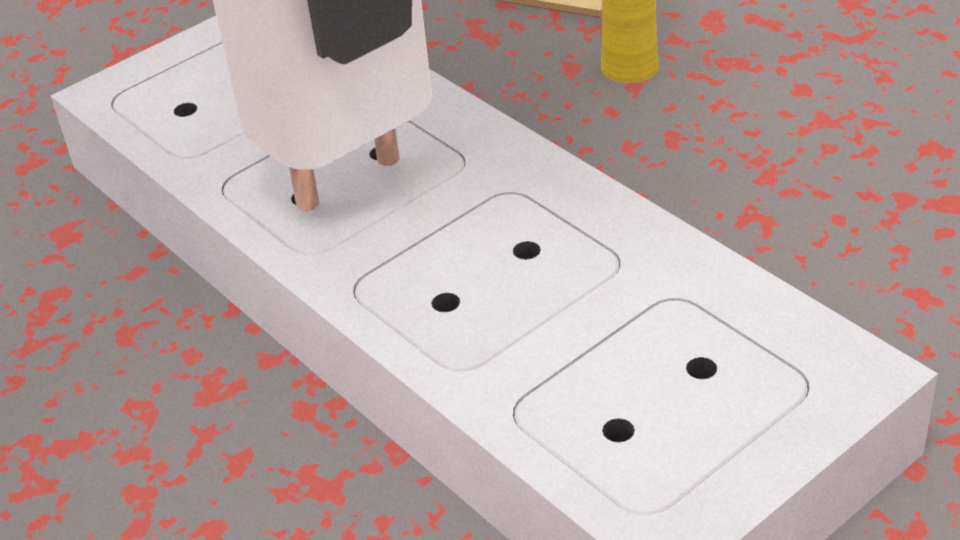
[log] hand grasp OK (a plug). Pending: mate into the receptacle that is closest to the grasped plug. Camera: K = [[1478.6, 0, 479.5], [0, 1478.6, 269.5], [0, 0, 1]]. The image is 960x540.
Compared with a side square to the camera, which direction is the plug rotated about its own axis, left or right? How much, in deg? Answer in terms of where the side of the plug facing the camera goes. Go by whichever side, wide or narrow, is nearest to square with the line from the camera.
Right, 30°
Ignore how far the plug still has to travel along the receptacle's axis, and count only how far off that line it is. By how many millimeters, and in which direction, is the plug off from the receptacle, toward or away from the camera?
4.8 mm toward the camera
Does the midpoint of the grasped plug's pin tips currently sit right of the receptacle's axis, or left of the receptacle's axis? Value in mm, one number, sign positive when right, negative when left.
0.8
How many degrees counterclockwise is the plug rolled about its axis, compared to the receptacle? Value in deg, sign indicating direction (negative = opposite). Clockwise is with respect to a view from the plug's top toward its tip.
-1
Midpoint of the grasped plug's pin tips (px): [349, 182]
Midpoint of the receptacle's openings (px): [343, 174]
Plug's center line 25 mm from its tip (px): [330, 73]
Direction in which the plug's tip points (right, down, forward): [0.07, 0.74, 0.67]
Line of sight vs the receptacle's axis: 53°
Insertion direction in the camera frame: [0.08, 0.75, 0.66]
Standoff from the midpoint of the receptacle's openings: 1.6 mm
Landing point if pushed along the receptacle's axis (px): [350, 189]
